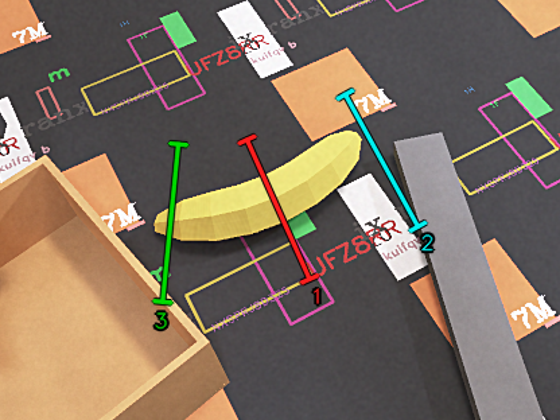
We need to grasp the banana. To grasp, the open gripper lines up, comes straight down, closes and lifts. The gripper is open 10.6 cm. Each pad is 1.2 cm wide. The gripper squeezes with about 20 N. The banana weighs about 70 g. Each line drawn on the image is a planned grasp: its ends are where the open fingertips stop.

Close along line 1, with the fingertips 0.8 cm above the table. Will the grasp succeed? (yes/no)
yes
